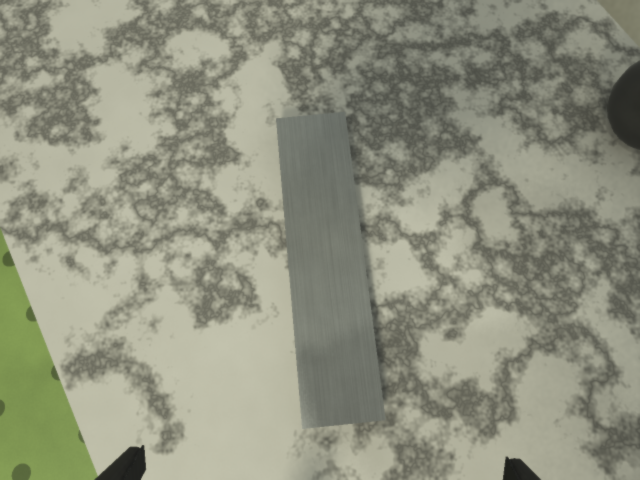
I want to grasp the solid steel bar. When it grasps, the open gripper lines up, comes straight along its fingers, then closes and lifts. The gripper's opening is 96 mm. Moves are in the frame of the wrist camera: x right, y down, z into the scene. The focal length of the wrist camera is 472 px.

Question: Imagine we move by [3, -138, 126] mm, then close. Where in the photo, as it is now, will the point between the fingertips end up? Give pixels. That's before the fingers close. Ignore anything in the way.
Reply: [327, 92]

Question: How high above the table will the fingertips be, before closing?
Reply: 55 mm

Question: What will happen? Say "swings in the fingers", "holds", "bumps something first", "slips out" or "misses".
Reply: misses

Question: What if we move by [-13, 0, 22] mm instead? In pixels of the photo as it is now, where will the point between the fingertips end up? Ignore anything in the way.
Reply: [283, 430]

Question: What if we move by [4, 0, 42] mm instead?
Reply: [333, 406]
